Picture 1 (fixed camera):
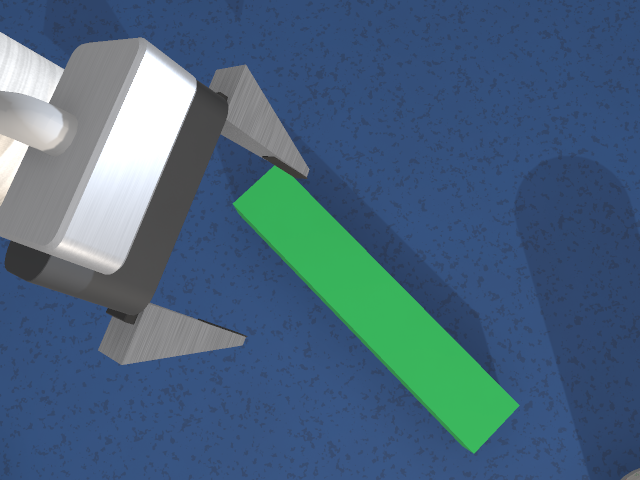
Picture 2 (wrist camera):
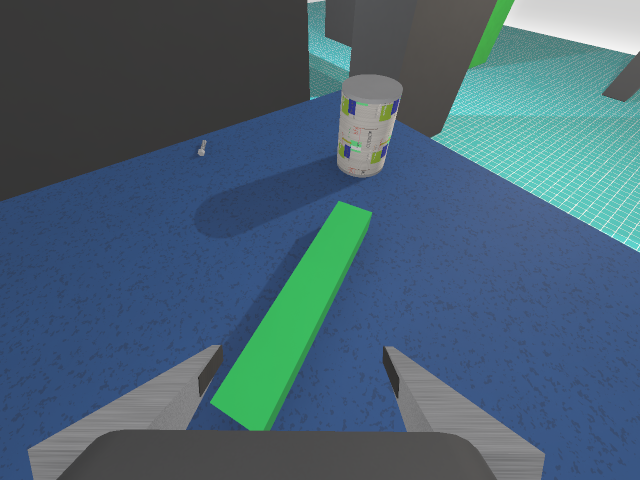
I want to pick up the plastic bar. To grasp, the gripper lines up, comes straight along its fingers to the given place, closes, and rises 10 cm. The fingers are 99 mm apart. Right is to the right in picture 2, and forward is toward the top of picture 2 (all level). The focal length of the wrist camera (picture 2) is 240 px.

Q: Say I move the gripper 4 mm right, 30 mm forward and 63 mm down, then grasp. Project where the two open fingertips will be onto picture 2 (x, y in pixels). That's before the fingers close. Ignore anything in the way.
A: (257, 331) and (366, 332)

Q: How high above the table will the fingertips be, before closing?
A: 10 mm

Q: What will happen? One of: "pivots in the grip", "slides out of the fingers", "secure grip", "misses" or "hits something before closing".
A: hits something before closing

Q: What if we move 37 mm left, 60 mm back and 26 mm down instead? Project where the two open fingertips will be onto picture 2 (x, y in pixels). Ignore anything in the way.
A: (146, 478) and (323, 479)

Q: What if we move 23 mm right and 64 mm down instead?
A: (275, 369) and (393, 370)

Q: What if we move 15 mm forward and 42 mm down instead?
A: (244, 343) and (368, 344)

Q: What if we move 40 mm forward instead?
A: (236, 291) and (374, 293)
